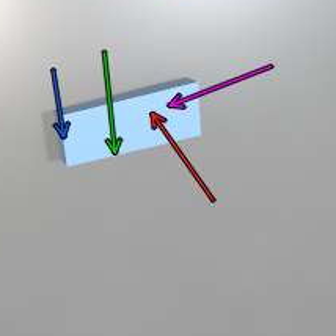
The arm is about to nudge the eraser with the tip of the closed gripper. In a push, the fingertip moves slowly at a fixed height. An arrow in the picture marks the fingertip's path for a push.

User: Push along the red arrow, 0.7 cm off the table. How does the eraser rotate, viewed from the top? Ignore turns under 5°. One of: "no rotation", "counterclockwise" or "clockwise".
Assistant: counterclockwise

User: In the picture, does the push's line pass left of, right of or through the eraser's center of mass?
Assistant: Right of it

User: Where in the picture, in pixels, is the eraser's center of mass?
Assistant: (126, 122)

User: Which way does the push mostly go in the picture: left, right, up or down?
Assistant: up

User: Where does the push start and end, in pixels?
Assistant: From (213, 200) to (152, 113)
